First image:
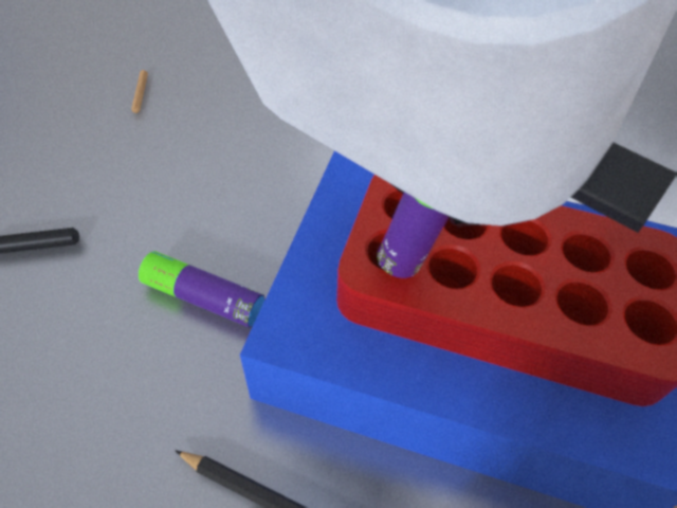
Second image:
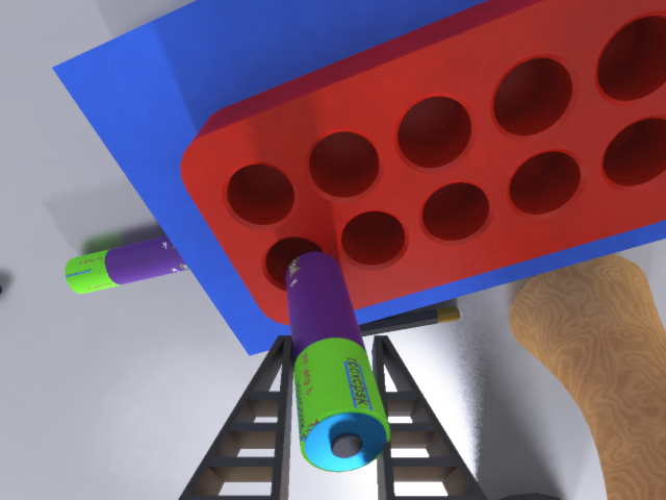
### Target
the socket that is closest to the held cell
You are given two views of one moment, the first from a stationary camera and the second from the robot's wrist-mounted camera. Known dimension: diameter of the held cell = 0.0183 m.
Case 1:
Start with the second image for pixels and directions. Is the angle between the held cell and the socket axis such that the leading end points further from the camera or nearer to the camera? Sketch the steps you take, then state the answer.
If it were straight, the held cell would be seen about 37° from end-on
It's seen about 31° from end-on
Its rear end leans 37 - 31 = 6° nearer to the camera, so its leading end points further from the camera
So: further

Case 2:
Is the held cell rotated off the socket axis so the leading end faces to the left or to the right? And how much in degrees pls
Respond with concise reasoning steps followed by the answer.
Leading end at [314, 276]
50 mm back along its center line: [335, 388]
If it were straight, that would be at [306, 405]
The difference has a component of 26.7 px to the right
At about 4.34 px/mm, that's 26.7 / 4.34 = 6.2 mm
Its rear end leans asin(6.2 / 50) = 7° that way, so its leading end points to the left
So: left, 7 deg

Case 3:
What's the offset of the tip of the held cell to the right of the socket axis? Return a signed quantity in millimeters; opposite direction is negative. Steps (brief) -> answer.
Leading end at [314, 276], socket at [296, 265]
Gap along the axis ≈ 1.5 mm
Pushed straight in, it lands at [314, 273]
Its miss has a component of 18.8 px to the right
Scale that way ≈ 3.09 px/mm
Offset = 18.8 / 3.09 = 6.1 mm
So: +6.1

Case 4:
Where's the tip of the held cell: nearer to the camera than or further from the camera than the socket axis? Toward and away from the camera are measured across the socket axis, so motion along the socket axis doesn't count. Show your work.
The second image: leading end at [314, 276], socket at [296, 265]
The first image: leading end at [399, 259], socket at [391, 249]
Let g be the gap along the axis, d the offset away from the second image's camera, and s the offset to the right in the second image
s ≈ 6.1 mm
In the second image it looks 2.7 mm out along the axis: 0.58 g + 0.81 d - 0.03 s = 2.7
In the first image it looks -3.4 mm out along the axis: 0.6 g - 0.66 d - 0.44 s = -3.4
Solving: g = 1.5 mm, d = 2.5 mm
So: further

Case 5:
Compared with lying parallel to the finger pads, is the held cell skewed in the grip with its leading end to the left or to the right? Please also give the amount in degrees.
left, 8 deg
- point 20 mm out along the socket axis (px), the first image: [396, 219]
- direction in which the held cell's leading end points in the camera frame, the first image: [-0.20, 0.57, 0.80]
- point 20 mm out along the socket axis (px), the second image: [291, 306]
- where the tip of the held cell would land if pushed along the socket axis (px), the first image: [398, 261]
